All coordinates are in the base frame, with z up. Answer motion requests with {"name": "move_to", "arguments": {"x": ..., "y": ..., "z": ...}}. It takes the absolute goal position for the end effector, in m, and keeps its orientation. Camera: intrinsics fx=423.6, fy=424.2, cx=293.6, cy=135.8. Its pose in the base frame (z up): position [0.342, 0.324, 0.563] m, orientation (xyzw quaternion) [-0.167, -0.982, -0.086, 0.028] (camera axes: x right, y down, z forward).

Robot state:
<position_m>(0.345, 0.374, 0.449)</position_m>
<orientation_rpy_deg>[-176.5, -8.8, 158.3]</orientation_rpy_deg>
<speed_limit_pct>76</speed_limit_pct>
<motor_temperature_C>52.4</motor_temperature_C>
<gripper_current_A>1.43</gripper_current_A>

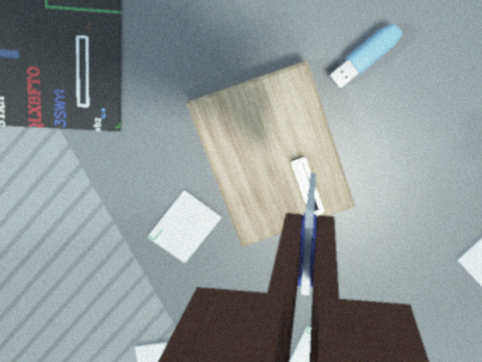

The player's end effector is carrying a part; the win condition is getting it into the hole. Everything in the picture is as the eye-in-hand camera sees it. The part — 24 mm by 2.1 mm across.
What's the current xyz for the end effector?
(0.345, 0.374, 0.449)
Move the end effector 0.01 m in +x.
{"name": "move_to", "arguments": {"x": 0.355, "y": 0.374, "z": 0.449}}
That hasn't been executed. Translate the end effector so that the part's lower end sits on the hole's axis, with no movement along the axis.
{"name": "move_to", "arguments": {"x": 0.343, "y": 0.387, "z": 0.449}}
